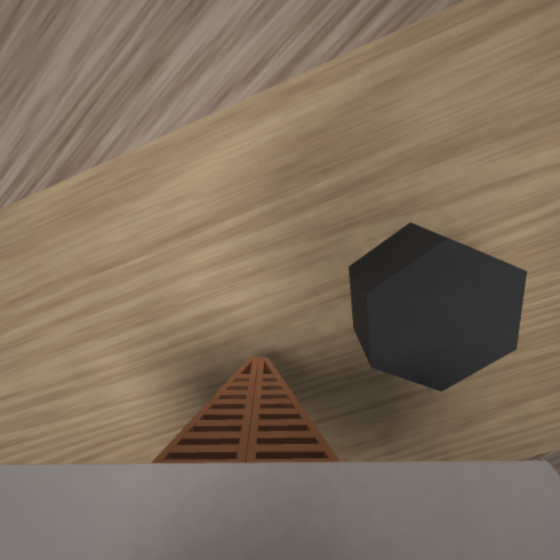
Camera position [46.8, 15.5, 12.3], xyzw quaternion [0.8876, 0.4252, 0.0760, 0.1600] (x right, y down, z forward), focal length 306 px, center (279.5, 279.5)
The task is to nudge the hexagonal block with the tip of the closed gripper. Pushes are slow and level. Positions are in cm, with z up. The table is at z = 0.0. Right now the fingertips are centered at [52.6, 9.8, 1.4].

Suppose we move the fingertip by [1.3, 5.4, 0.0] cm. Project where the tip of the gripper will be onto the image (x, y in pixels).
[382, 319]

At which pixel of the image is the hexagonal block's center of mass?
[425, 304]

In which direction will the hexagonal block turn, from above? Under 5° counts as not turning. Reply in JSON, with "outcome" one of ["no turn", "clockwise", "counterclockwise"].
{"outcome": "no turn"}
